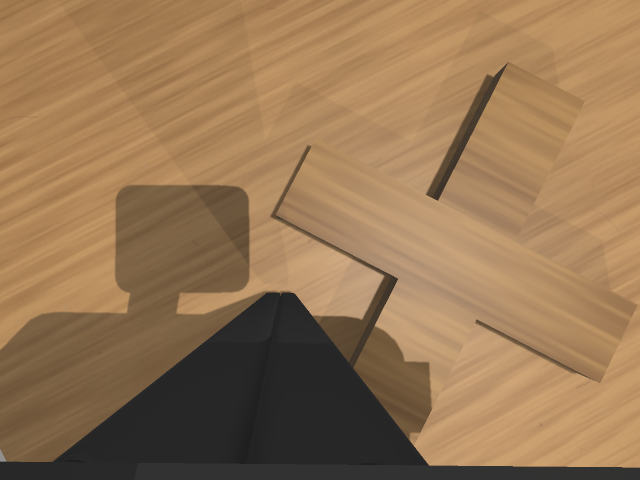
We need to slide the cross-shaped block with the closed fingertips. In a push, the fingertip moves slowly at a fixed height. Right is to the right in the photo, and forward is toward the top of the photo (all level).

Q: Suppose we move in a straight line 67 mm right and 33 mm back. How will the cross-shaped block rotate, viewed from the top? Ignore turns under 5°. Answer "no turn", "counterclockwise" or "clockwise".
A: counterclockwise

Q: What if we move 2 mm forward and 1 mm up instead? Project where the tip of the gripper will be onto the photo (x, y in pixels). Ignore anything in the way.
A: (280, 290)

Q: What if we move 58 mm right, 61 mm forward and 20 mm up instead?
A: (473, 95)
